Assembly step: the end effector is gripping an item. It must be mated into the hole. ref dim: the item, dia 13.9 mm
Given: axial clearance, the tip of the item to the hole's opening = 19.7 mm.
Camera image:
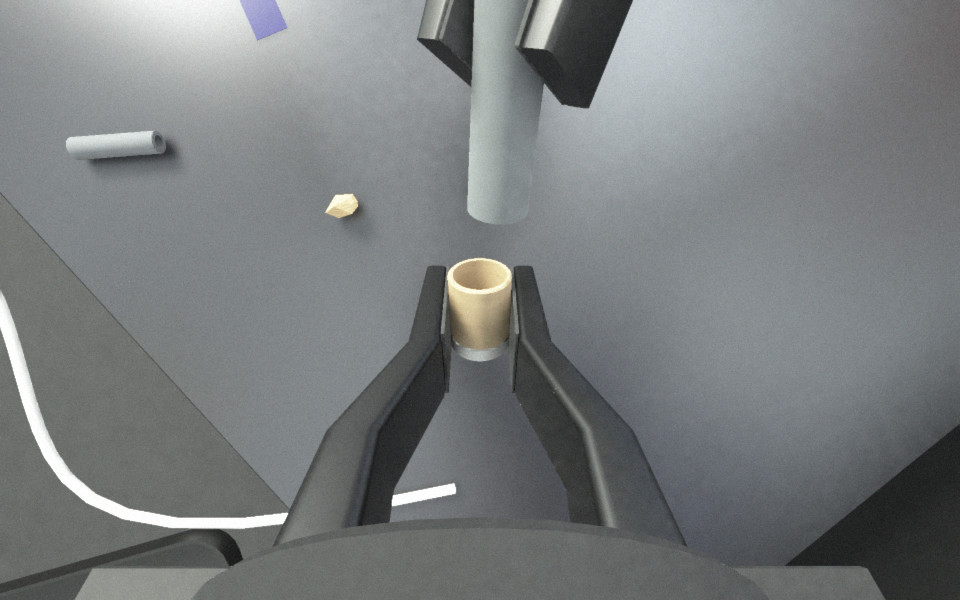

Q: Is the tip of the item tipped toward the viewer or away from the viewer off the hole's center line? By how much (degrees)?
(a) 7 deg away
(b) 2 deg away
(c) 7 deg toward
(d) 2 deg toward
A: b
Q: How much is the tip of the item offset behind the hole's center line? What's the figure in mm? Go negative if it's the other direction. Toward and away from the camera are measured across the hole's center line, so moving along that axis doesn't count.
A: -3.1
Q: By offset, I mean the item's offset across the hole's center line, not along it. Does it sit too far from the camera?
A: No.
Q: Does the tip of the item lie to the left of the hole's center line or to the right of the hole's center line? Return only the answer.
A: right
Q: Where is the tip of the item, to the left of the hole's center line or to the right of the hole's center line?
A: right
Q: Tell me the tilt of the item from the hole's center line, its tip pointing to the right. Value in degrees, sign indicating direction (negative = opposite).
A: -3
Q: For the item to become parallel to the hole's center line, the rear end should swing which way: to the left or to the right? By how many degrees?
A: left, 3 deg
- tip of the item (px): (497, 209)
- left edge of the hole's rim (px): (452, 274)
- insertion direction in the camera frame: [0.01, 0.81, 0.59]
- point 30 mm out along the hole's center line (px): (478, 160)
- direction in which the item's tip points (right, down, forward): [-0.05, 0.78, 0.62]
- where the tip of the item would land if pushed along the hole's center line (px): (496, 281)
